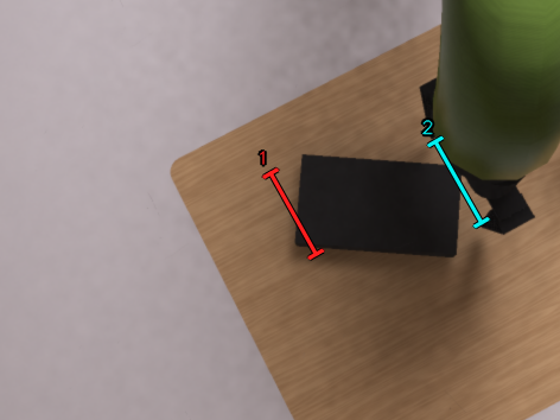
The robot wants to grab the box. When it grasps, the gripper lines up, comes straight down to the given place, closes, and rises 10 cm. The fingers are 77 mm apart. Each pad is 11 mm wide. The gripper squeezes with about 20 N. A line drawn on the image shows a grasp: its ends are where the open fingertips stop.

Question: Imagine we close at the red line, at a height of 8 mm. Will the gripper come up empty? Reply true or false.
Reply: true
